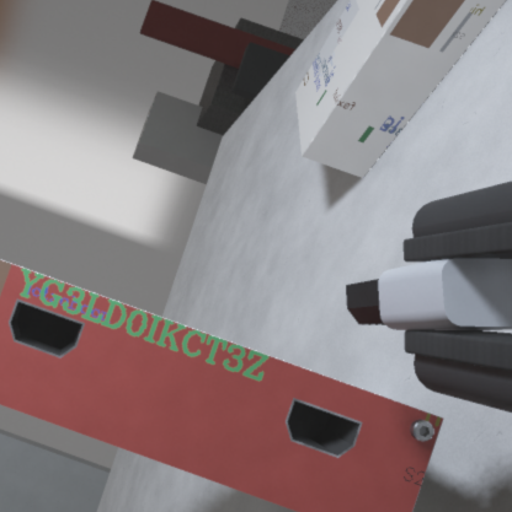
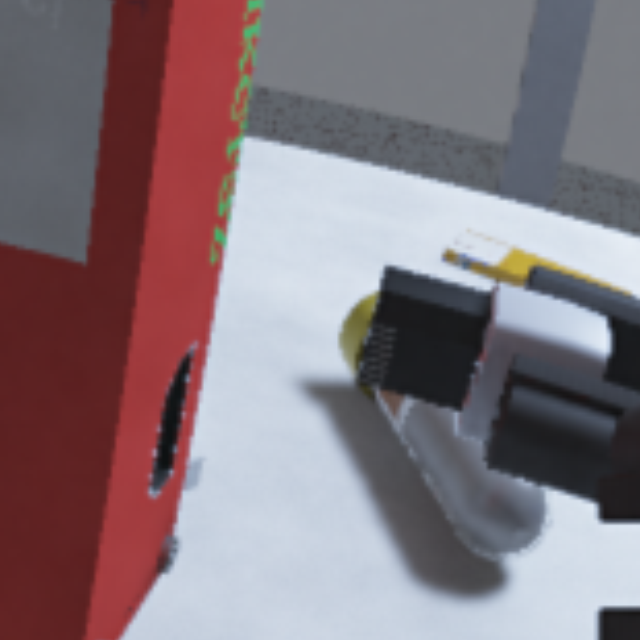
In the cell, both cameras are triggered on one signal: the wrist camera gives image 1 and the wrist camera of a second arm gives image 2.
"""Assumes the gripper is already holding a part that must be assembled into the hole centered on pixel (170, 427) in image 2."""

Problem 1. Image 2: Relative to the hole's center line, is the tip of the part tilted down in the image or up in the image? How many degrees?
down, 2 degrees

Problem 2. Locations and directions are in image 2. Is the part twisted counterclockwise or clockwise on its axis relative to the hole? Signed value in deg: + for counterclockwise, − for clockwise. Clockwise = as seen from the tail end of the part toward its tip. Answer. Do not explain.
+19

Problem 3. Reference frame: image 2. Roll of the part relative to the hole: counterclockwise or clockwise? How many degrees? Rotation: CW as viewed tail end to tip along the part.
counterclockwise, 19 degrees

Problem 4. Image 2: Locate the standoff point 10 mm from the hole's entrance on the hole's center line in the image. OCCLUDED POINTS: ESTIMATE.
[239, 449]

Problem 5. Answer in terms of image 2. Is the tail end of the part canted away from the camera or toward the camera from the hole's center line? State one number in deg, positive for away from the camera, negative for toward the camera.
+5

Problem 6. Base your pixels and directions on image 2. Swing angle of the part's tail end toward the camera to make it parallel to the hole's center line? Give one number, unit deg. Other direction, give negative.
+5

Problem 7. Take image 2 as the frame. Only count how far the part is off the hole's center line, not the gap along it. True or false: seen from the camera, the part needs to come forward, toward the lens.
True

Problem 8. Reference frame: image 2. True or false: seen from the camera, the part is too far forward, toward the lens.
False

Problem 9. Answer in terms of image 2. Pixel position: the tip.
[369, 330]

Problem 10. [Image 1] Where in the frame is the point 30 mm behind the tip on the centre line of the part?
[478, 295]

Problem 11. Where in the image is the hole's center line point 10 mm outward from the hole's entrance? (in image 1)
[338, 439]

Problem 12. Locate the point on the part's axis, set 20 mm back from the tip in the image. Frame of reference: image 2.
[490, 364]

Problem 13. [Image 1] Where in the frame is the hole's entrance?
[321, 429]

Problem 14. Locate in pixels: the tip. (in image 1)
[383, 305]

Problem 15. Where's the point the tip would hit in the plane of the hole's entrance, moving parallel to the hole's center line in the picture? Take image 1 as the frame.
[342, 303]

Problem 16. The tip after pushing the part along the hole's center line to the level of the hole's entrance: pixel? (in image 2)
[247, 295]

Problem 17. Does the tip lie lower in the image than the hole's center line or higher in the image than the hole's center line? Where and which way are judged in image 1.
higher

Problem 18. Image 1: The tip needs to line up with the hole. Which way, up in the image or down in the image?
down
